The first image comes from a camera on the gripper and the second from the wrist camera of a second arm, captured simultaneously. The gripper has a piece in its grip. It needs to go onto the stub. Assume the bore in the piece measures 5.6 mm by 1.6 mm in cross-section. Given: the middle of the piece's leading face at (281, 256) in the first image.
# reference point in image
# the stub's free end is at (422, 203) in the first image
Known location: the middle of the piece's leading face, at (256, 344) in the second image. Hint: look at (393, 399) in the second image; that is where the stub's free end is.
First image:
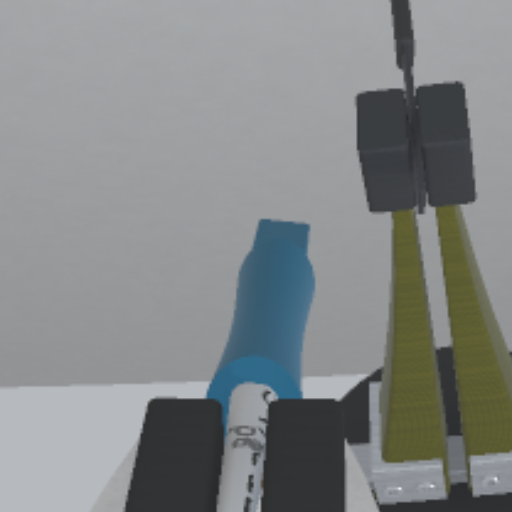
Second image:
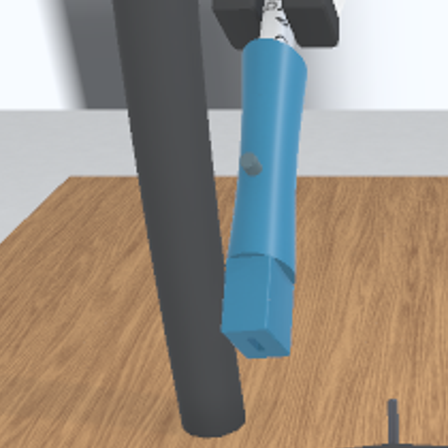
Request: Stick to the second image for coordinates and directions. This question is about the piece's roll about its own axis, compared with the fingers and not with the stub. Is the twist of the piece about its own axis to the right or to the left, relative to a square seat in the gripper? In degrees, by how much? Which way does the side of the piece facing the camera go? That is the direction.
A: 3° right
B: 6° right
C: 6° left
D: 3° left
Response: C

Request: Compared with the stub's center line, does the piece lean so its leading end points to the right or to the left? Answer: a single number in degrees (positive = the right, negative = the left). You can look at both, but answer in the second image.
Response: -3

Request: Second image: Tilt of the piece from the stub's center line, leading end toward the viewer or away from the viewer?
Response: toward
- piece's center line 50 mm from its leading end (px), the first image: (258, 385)
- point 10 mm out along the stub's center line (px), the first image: (425, 241)
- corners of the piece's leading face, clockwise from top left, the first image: (259, 217), (310, 223), (303, 293), (252, 288)
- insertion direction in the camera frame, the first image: [0.00, -0.61, 0.80]
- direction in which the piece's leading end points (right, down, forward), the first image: [0.03, -0.28, 0.96]
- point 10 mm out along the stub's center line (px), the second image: (392, 342)
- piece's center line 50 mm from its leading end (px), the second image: (272, 101)
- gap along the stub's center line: 9.5 mm
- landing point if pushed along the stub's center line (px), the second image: (257, 399)
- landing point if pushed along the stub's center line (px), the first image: (282, 220)

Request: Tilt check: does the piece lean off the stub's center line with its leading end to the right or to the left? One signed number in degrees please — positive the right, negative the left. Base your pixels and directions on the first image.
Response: 1

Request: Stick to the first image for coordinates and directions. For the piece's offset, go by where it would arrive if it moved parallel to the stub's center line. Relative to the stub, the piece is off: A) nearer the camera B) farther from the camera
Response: B

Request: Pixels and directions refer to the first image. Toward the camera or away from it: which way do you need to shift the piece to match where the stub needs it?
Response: Toward
